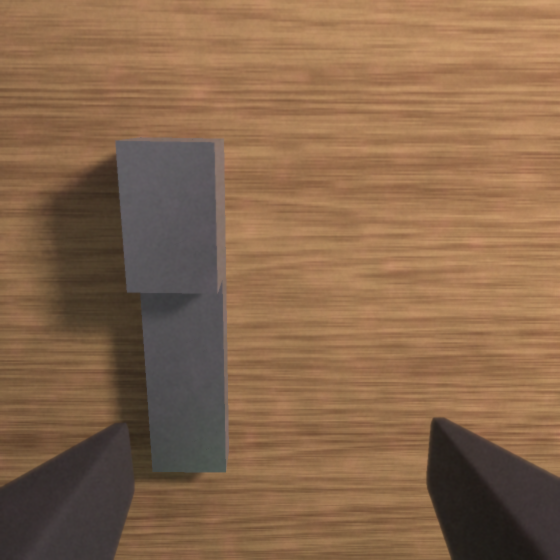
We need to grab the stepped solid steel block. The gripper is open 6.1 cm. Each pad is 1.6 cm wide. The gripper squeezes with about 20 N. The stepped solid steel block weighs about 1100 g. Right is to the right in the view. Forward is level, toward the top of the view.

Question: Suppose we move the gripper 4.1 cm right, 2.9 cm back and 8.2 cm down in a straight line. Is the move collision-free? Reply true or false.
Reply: true
